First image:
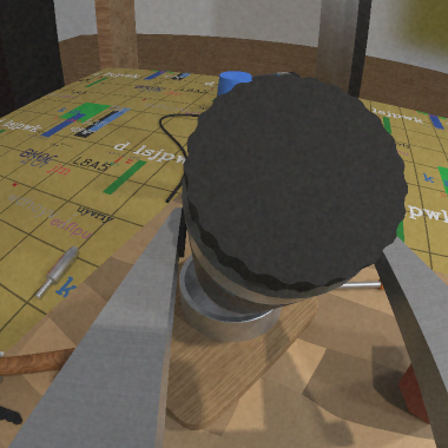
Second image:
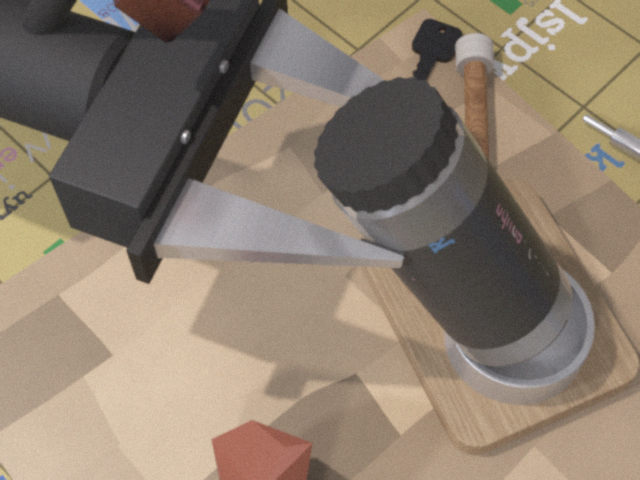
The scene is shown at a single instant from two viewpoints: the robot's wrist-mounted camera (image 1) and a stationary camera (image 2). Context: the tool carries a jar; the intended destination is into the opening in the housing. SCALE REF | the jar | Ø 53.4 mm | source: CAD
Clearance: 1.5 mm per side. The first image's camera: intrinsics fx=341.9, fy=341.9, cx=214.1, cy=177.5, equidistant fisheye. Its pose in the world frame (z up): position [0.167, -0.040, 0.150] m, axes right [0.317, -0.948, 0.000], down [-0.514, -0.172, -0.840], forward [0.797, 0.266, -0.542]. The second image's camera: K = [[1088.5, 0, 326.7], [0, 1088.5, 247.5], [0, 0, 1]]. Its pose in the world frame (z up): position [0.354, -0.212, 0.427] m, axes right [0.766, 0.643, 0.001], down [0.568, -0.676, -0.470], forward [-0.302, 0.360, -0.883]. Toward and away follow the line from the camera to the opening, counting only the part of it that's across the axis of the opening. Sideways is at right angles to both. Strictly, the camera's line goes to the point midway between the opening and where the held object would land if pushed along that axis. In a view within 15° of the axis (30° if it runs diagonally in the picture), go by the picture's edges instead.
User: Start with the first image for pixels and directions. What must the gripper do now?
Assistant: Swing the jar's top 4° left and 32° farther from the camera, pivoting on its bottom. Shift the jar 6.1 mm left and 3.8 mm farther from the camera. Then push it straight in.

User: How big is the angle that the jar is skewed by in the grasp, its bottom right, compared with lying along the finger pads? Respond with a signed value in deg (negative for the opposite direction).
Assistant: -1
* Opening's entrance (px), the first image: (233, 277)
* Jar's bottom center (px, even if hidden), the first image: (245, 266)
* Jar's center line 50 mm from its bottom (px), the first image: (258, 244)
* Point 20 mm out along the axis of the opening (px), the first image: (234, 253)
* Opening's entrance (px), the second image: (521, 318)
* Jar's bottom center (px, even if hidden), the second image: (513, 312)
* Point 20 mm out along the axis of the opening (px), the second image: (529, 298)
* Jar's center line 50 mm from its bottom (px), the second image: (462, 246)
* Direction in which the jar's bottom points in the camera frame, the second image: [0.50, 0.55, 0.66]
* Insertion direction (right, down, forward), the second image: [0.00, 0.47, 0.88]
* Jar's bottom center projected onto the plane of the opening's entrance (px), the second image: (508, 326)
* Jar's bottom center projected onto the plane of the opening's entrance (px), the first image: (243, 282)

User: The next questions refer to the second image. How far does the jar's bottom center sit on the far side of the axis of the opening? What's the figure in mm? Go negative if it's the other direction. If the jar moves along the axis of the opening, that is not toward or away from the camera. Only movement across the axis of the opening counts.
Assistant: -5.8
